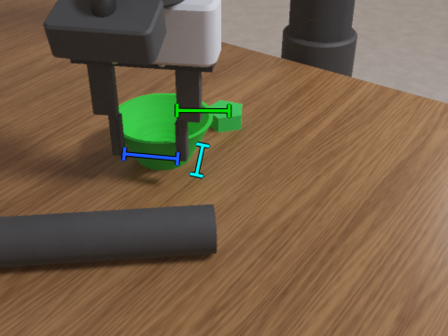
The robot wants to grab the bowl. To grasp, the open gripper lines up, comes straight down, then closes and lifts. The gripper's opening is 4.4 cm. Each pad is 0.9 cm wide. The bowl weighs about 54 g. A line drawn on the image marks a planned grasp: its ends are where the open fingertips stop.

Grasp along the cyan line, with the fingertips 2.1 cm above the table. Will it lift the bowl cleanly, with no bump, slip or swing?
No
